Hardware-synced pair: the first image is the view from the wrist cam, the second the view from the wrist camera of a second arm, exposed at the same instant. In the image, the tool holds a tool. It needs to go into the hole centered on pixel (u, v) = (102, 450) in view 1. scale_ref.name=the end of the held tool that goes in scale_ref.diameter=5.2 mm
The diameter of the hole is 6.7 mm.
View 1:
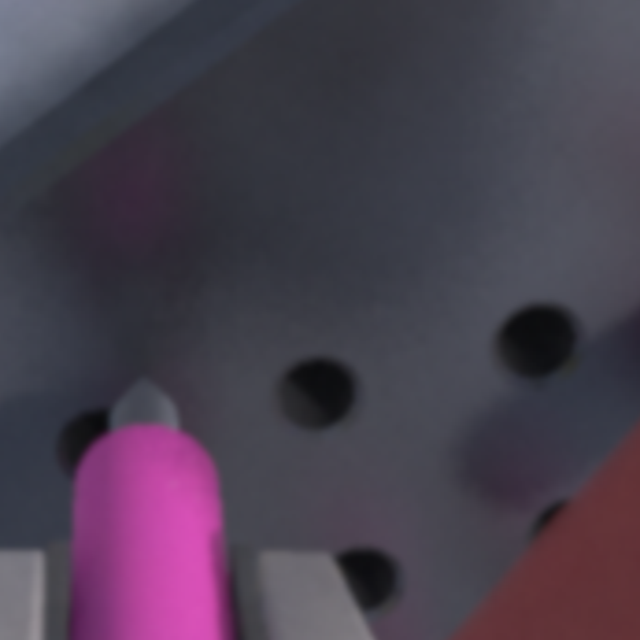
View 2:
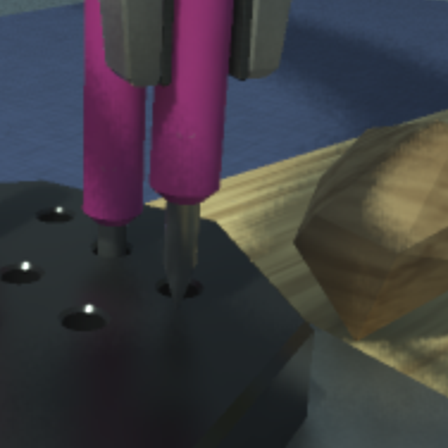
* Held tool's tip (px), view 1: (143, 381)
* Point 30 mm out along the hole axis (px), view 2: (186, 112)
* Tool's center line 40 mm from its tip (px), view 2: (192, 58)
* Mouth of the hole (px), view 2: (179, 287)
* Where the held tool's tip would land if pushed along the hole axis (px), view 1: (143, 380)
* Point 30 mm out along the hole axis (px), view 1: (106, 629)
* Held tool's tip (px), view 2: (176, 307)
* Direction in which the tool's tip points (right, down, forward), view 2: [-0.04, 0.96, 0.28]
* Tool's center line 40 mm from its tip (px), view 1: (150, 620)
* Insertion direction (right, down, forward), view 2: [-0.02, 0.96, 0.28]

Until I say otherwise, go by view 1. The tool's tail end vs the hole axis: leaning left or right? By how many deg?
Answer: Left, 1 deg

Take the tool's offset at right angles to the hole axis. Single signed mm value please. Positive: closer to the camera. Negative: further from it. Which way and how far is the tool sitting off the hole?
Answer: 6.4

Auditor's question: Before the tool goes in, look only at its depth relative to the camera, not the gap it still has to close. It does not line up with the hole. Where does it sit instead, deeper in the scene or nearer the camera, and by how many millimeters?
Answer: Nearer the camera, 6.4 mm
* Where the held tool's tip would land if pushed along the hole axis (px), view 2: (176, 308)
